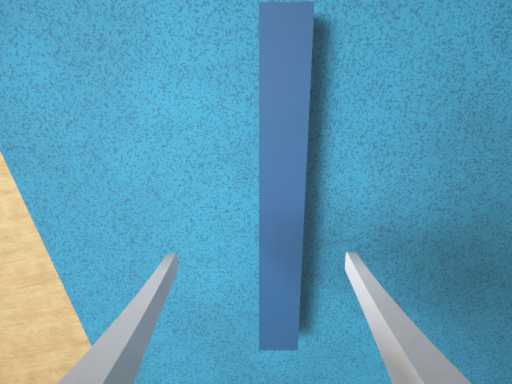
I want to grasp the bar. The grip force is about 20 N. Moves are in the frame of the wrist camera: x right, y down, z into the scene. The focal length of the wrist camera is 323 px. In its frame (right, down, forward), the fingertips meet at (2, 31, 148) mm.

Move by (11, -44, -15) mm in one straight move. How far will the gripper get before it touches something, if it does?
All the way
